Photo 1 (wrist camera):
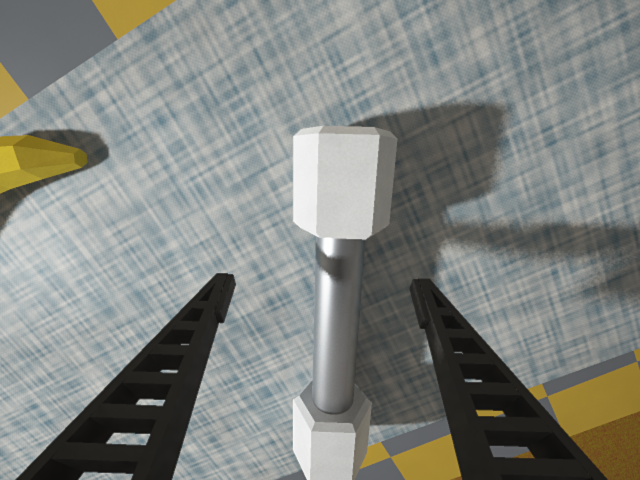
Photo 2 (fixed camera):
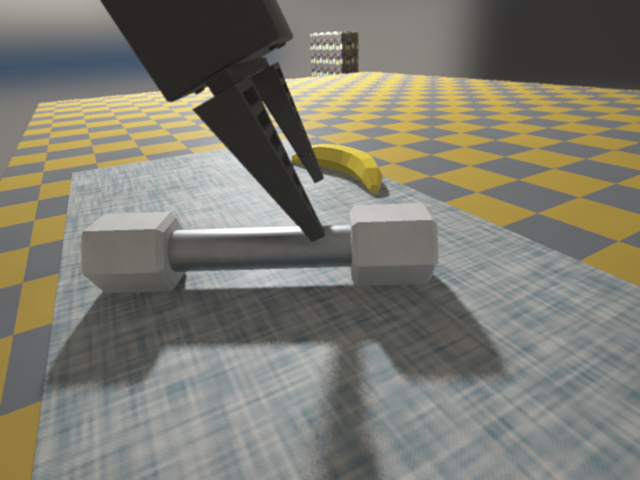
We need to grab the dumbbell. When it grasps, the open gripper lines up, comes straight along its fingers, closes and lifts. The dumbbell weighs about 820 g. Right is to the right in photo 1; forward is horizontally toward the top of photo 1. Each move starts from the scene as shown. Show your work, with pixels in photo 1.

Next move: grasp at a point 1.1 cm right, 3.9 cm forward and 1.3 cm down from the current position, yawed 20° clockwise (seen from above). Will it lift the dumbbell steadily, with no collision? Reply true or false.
Open fingertips: (268, 151) and (427, 215)
Their height above the table: 3.0 cm
Way in: clear.
The fingers overlap it by 1.3 cm from their tips.
They meet a corner or a slope.
That's too steep for friction to hold.
Answer: false

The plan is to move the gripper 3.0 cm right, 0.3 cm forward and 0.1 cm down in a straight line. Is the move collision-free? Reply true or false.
Path of the gripper's tip: (322, 281) to (394, 275)
Height above the table: 4.3 cm to 4.2 cm
Nothing is in the way.
Answer: true

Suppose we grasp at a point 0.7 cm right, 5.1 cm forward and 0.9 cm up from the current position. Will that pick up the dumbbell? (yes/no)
Open fingertips: (236, 153) and (452, 156)
Their height above the table: 5.2 cm
Way in: clear.
Between the pads: nothing. They close 1.2 cm short of it.
Answer: no

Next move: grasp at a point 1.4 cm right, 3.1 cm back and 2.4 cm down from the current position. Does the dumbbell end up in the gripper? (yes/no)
Open fingertips: (280, 314) and (420, 318)
Their height above the table: 1.9 cm
Way in: clear.
The fingers overlap it by 1.5 cm from their tips.
Width at the pads: 2.3 cm
Once gripped, the pads press on it head-on.
Weight: about 820 g
Center of mass: (336, 320)
The pads can hold that.
Answer: yes

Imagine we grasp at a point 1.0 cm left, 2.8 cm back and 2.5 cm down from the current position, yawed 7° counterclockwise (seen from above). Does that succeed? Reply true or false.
Open fingertips: (235, 315) and (373, 302)
Their height above the table: 1.8 cm
Way in: clear.
The fingers overlap it by 1.7 cm from their tips.
Width at the pads: 2.3 cm
Once gripped, the pads press on it head-on.
Weight: about 820 g
Center of mass: (336, 320)
The pads can hold that.
Answer: true

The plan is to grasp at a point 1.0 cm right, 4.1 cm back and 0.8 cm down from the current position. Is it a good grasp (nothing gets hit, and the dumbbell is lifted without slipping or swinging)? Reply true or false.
Open fingertips: (266, 350) and (418, 354)
Their height above the table: 3.5 cm
Way in: clear.
Between the pads: nothing. They close 0.2 cm short of it.
Answer: false

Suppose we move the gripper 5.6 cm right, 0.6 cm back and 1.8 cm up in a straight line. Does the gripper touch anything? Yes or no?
Path of the gripper's tip: (322, 281) to (477, 318)
Height above the table: 4.3 cm to 6.1 cm
Nothing is in the way.
Answer: No

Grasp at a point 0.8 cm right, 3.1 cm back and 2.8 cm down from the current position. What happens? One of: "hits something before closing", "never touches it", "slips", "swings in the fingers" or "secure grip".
Open fingertips: (269, 309) and (405, 313)
Their height above the table: 1.5 cm
Way in: clear.
The fingers overlap it by 2.0 cm from their tips.
Width at the pads: 2.3 cm
Once gripped, the pads press on it head-on.
Weight: about 820 g
Center of mass: (336, 320)
The pads can hold that.
Answer: secure grip
